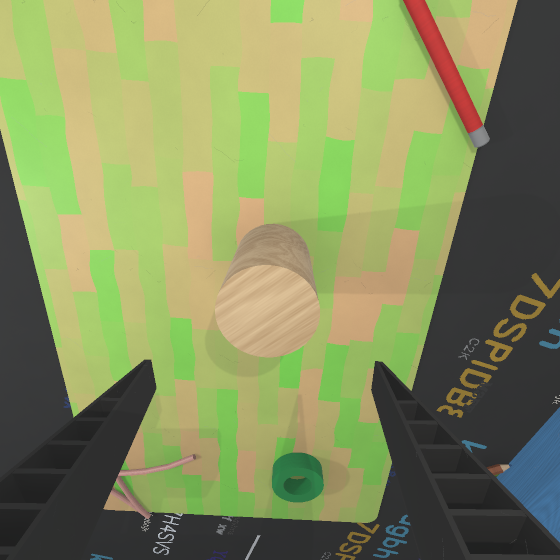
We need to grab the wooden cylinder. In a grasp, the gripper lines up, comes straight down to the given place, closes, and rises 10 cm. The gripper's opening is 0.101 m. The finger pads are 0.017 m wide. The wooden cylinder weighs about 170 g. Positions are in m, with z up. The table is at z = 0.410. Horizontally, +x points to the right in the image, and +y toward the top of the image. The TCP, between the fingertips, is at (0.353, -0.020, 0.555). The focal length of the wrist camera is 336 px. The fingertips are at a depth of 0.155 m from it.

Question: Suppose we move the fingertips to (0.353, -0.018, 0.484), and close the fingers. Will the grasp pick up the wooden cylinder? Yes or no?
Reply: Yes

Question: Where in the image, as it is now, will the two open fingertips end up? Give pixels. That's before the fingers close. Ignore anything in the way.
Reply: (191, 300) and (346, 300)

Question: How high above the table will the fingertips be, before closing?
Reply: 0.074 m
